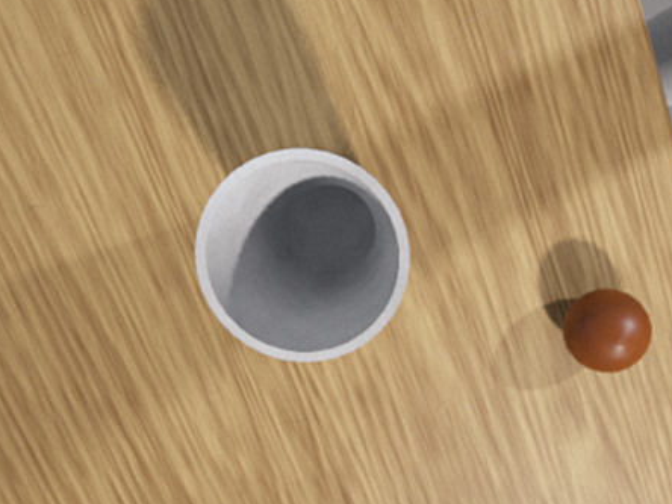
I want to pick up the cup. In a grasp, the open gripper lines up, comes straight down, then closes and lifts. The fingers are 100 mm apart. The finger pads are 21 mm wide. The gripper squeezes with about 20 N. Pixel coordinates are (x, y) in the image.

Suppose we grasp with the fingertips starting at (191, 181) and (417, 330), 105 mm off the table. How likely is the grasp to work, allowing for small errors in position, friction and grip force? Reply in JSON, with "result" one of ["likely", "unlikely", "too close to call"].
{"result": "likely"}
